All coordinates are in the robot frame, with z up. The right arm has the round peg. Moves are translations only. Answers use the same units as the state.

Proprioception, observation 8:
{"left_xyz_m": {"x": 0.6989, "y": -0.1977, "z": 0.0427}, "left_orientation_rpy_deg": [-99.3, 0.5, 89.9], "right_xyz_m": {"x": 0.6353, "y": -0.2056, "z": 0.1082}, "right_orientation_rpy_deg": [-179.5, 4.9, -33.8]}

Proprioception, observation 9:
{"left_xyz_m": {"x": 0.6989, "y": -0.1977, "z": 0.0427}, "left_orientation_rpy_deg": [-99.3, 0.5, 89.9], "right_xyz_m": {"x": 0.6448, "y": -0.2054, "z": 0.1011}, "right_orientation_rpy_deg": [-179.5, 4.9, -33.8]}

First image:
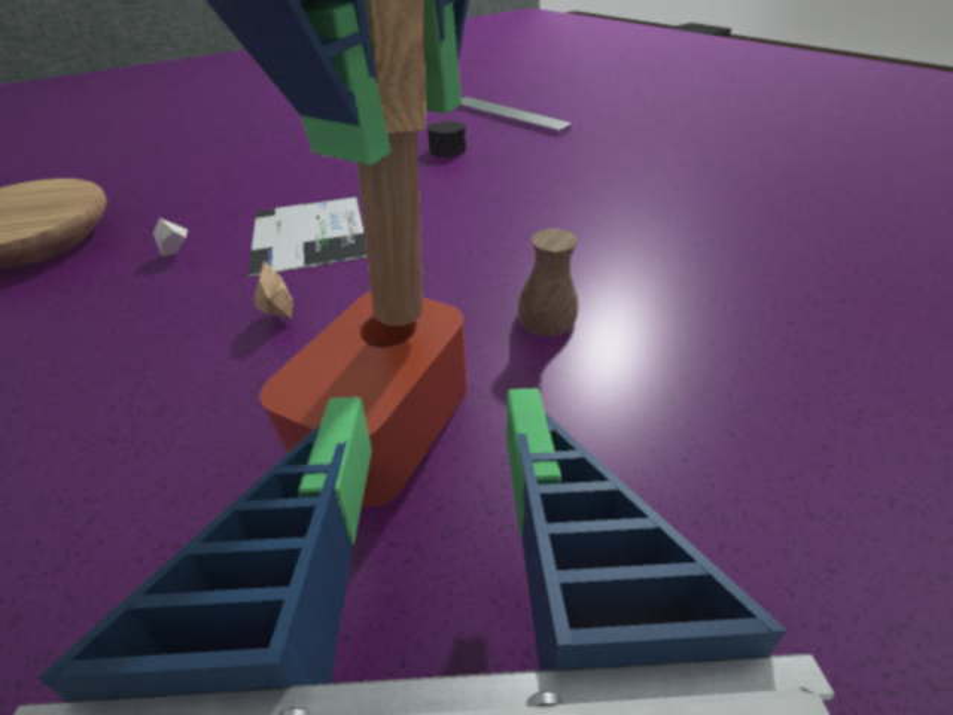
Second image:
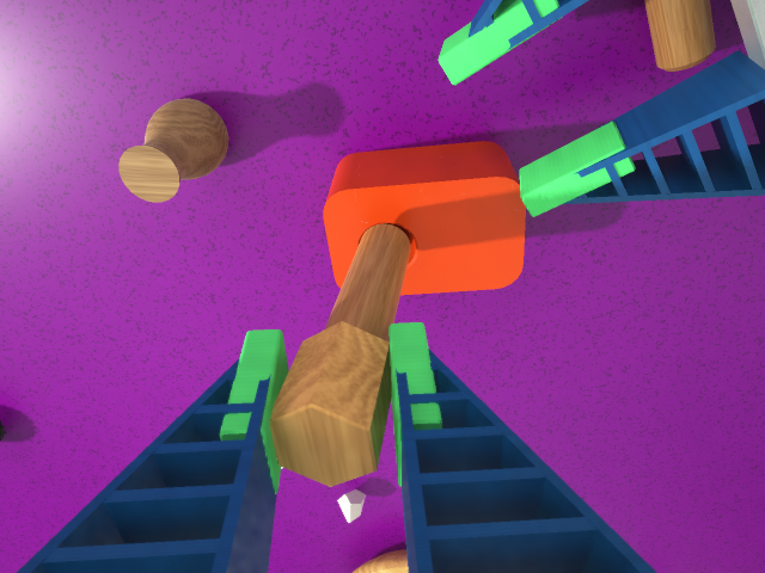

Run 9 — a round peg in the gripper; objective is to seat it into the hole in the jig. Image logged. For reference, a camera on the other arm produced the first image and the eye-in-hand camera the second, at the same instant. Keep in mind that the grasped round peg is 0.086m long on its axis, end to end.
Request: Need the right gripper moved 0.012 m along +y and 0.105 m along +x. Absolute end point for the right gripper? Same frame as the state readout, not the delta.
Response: {"x": 0.7498, "y": -0.1934, "z": 0.1011}
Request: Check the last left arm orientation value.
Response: [-99.3, 0.5, 89.9]
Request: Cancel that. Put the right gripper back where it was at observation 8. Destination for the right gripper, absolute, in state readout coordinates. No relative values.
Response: {"x": 0.6353, "y": -0.2056, "z": 0.1082}
